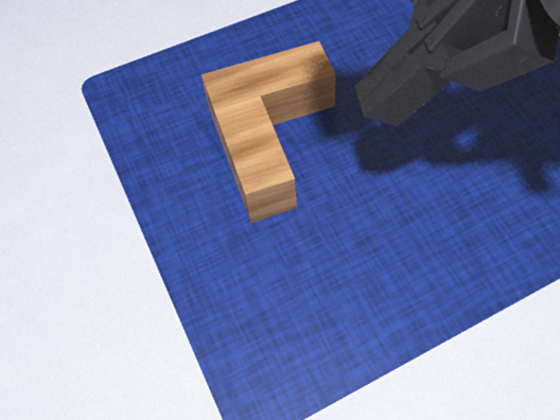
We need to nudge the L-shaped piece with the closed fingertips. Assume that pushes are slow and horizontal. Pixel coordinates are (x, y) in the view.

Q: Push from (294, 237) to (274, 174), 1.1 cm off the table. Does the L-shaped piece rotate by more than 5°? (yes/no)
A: no
